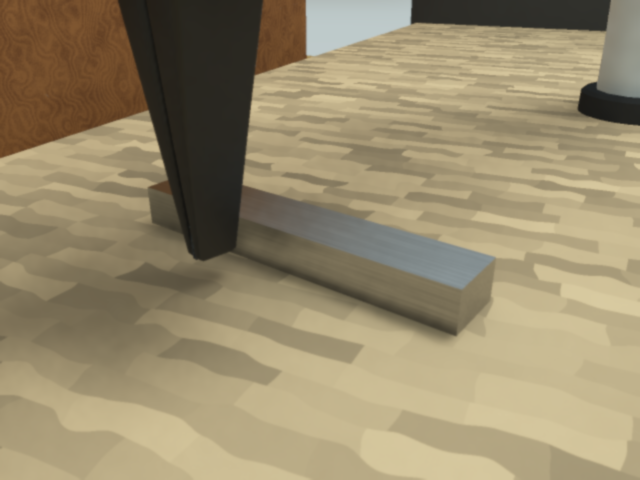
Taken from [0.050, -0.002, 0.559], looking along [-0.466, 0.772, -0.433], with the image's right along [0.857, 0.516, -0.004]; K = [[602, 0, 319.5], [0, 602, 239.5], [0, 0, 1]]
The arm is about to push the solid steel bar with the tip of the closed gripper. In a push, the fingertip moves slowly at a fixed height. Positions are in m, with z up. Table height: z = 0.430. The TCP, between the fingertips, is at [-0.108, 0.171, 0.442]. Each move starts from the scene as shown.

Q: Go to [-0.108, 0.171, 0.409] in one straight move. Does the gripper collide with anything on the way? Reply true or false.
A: true

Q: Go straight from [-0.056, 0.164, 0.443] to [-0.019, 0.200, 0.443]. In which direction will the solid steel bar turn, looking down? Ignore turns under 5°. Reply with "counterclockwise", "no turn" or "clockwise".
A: counterclockwise

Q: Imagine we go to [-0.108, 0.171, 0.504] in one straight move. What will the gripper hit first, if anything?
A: Nothing

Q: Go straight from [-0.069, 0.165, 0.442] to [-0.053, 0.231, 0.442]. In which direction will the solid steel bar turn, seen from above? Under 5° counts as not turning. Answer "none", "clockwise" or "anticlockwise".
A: anticlockwise

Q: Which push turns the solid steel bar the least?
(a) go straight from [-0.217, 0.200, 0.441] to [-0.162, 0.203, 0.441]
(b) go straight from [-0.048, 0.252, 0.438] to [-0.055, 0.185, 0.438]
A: (a)

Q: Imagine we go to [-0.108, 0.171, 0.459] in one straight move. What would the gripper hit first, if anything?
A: Nothing
